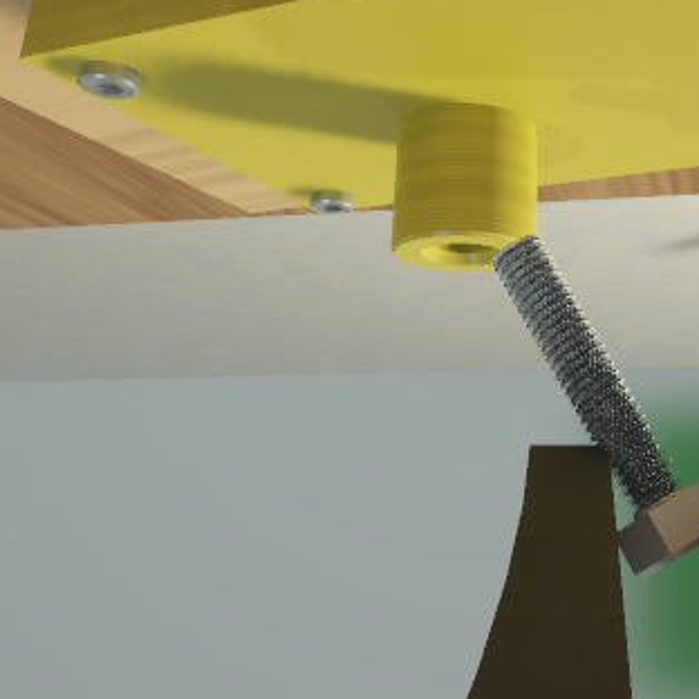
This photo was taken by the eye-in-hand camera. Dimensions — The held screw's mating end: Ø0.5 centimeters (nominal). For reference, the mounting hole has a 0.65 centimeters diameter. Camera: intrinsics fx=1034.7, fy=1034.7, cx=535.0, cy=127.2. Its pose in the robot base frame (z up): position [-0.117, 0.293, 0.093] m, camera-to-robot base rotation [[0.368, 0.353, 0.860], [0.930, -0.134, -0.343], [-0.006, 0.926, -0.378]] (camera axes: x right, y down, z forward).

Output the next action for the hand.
Tilt the held screw's tail end 29° to the left and 4° away from the viewer, pivoting on its tip. Move the held screw 4.8 mm to the left and 15.5 mm away from the viewer. Then slide it straight in.
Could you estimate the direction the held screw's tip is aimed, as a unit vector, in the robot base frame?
[-0.15, -0.47, -0.87]
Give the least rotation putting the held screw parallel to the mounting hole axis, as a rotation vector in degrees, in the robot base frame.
[28, -9, 0]
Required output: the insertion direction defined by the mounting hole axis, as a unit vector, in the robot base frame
[0.00, 0.00, -1.00]
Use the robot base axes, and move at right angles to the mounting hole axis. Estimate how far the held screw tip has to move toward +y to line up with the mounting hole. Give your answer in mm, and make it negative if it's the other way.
-10.8
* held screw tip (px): [515, 248]
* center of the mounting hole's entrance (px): [463, 254]
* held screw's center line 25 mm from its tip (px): [668, 519]
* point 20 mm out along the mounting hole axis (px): [456, 461]
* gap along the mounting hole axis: 3.6 mm
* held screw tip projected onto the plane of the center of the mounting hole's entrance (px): [515, 209]
